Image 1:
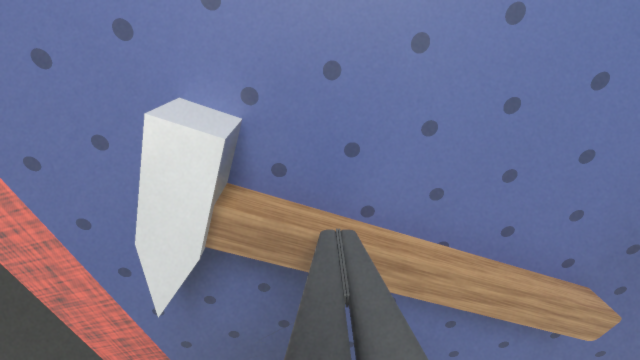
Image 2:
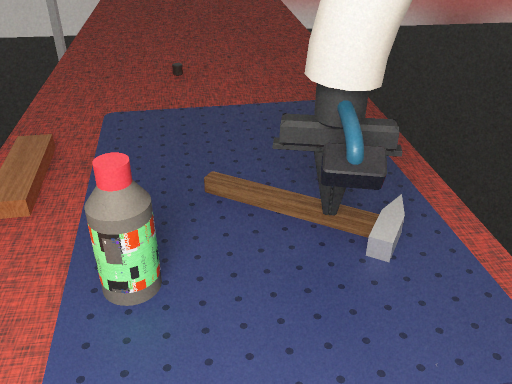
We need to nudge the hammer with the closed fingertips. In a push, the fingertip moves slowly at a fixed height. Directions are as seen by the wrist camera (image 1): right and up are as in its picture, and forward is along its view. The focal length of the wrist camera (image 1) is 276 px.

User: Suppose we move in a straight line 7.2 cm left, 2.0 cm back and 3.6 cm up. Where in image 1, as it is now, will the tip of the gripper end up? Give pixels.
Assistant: (122, 137)

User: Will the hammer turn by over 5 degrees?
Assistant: Yes.
